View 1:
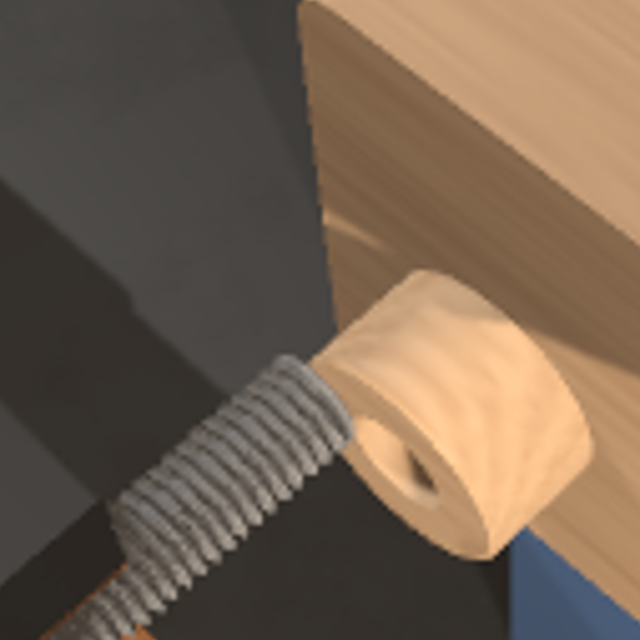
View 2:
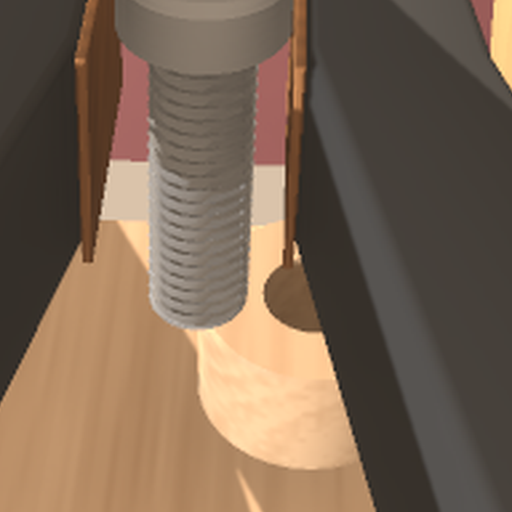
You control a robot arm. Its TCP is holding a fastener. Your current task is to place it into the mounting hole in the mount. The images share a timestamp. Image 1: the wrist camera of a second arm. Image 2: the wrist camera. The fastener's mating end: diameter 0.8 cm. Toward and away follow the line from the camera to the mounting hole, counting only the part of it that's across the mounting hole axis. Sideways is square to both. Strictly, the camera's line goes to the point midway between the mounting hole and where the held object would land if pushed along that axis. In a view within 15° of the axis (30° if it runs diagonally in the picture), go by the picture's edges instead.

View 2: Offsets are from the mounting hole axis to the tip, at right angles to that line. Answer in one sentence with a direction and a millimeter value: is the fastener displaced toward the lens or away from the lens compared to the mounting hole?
It is displaced 3.8 mm toward the lens.
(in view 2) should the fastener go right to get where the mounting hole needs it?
yes
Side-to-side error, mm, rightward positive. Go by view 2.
-9.5 mm
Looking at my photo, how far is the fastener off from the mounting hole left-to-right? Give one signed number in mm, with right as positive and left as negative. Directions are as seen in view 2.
-9.5 mm
